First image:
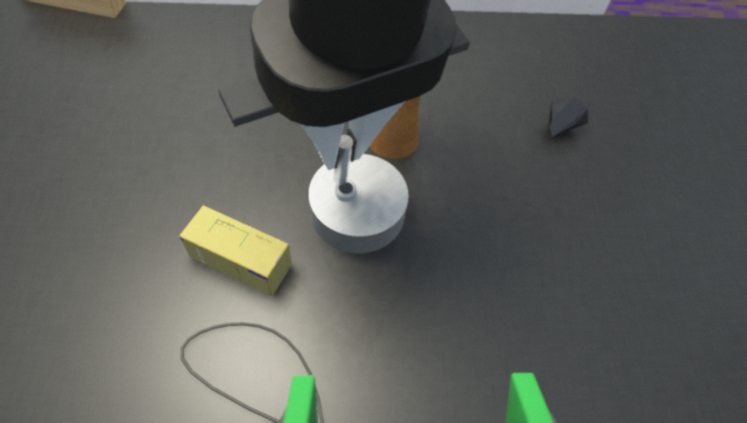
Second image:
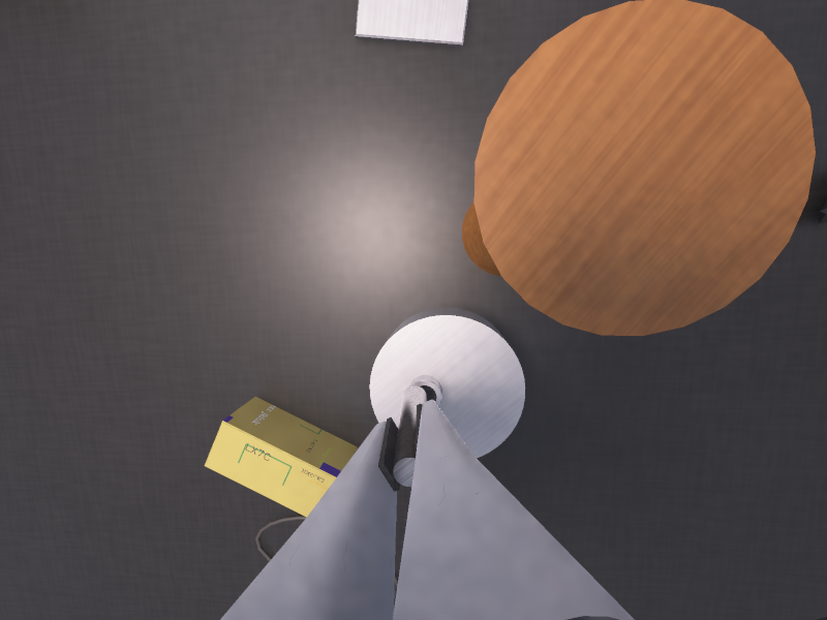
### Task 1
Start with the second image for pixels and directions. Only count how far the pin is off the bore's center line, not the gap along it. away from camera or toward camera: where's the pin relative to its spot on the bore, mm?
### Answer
toward camera, 2 mm
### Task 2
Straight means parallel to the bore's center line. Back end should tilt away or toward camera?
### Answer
toward
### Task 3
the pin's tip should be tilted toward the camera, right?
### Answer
no
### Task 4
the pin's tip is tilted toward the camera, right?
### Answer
yes
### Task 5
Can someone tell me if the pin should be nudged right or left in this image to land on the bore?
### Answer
It should be nudged right.
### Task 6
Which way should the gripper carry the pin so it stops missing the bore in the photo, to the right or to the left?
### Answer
It should carry it to the right.
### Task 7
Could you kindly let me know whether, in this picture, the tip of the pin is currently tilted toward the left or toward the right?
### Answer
The tip is tilted toward the left.
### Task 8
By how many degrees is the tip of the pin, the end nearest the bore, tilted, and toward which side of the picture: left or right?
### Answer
4° to the left
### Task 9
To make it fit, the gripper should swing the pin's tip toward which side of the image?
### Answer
Right
